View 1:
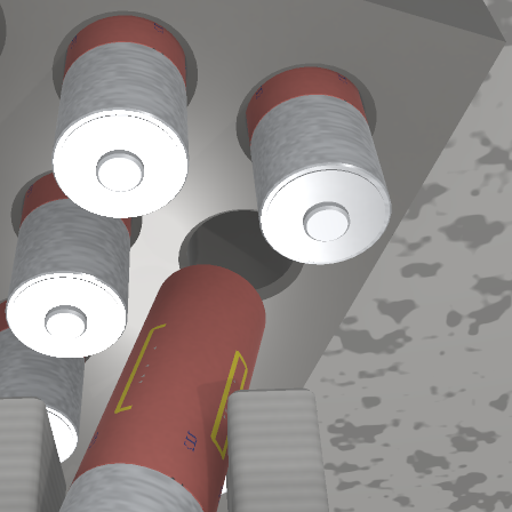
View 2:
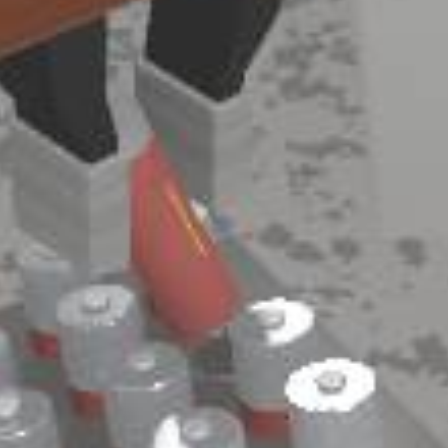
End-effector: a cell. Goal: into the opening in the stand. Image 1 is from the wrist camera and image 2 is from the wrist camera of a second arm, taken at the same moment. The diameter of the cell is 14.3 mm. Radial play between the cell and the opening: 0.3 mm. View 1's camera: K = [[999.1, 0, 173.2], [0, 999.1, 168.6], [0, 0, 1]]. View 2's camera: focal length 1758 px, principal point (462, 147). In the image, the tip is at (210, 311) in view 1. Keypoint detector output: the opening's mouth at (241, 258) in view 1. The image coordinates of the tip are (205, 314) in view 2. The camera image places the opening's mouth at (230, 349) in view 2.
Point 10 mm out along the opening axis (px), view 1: (246, 310)
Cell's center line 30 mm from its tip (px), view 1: (152, 474)
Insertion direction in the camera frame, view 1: [-0.01, -0.60, 0.80]
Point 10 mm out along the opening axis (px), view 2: (223, 302)
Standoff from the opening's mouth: 9.9 mm
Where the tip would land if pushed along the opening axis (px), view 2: (212, 360)
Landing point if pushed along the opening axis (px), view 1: (207, 259)
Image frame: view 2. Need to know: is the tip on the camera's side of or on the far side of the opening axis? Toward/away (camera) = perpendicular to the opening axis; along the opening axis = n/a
Camera's side
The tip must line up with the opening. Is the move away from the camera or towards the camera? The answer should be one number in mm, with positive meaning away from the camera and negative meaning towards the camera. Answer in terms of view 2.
+2.8
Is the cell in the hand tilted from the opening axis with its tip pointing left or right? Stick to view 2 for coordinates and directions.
Right
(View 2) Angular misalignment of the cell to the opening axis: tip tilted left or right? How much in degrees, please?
Right, 17 deg
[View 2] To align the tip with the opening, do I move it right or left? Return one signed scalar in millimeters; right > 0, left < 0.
+3.6
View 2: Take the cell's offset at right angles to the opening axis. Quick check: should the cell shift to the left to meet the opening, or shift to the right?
It should shift to the right.
